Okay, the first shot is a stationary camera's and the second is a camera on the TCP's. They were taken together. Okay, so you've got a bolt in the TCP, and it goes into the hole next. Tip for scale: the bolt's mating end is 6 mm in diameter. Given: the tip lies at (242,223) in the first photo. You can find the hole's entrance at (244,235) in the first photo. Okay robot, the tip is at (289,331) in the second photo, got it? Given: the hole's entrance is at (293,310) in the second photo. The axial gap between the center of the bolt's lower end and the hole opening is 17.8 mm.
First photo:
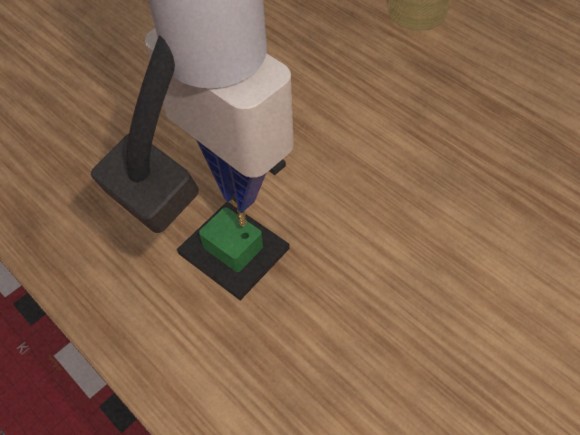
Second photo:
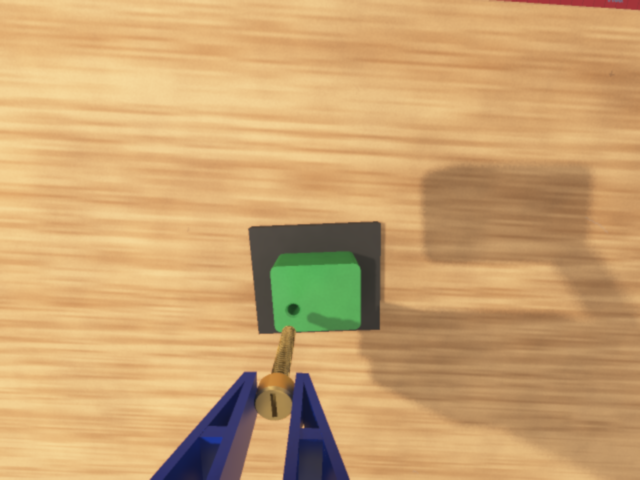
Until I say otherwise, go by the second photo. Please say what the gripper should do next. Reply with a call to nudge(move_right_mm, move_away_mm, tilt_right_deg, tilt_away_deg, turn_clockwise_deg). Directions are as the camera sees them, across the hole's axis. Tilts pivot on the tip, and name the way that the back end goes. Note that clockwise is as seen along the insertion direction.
nudge(0.0, 0.0, 0, 0, 0)
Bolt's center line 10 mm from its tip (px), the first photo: (241,216)
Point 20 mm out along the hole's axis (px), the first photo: (242,221)
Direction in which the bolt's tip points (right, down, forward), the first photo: [0.03, 0.56, 0.83]
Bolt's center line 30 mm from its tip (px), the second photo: (276,390)
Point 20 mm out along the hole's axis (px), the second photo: (288,334)
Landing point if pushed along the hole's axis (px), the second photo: (293,310)
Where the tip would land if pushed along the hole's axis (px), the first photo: (244,235)
